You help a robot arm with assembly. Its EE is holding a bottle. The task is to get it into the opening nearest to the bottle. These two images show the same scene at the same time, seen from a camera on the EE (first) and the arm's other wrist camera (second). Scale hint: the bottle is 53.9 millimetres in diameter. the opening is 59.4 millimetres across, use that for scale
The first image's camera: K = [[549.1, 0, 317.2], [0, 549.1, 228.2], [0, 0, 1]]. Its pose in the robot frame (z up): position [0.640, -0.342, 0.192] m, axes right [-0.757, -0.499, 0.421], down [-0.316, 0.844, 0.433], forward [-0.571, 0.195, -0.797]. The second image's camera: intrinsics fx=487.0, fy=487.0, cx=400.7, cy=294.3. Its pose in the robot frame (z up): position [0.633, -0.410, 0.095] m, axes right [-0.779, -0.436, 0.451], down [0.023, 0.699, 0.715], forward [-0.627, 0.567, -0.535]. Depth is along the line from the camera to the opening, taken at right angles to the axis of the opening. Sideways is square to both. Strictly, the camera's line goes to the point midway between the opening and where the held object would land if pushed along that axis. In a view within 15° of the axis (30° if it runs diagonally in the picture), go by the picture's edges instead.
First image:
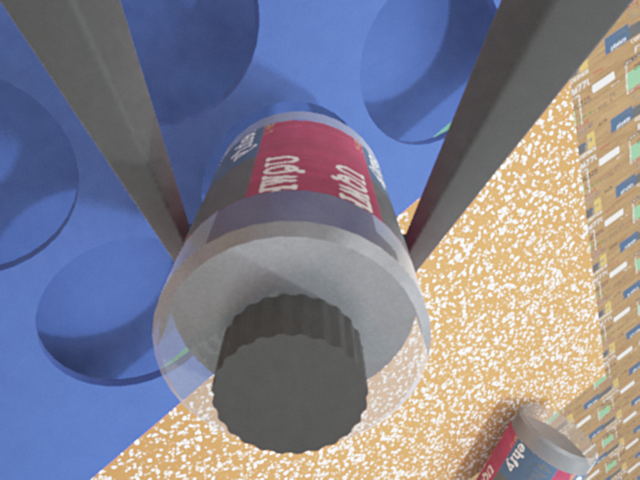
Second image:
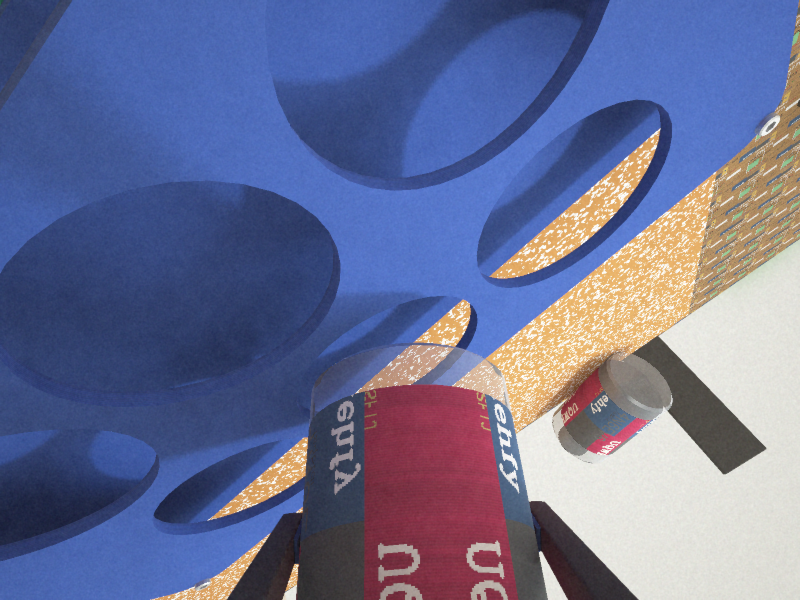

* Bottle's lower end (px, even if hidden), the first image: (299, 191)

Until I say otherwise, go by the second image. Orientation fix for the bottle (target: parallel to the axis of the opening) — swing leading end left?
Yes
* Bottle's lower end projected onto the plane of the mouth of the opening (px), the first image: (287, 180)
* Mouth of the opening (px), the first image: (287, 187)
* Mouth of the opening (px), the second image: (392, 365)
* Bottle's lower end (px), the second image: (408, 389)
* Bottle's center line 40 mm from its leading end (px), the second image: (417, 545)
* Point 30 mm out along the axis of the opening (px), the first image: (324, 224)
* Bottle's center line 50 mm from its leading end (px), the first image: (296, 268)

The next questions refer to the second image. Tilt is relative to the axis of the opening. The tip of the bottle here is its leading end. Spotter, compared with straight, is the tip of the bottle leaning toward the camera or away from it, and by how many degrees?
Away from the camera, 6.9°

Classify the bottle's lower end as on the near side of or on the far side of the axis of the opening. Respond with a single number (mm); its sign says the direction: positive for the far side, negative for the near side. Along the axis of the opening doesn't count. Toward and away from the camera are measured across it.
-3
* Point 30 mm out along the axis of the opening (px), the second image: (441, 454)
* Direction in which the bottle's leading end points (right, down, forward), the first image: [-0.01, -0.43, 0.90]
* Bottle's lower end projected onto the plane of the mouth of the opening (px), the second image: (392, 360)

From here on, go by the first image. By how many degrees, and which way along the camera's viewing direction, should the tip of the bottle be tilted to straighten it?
18.1° toward the camera

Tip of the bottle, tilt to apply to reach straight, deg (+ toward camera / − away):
18.1°
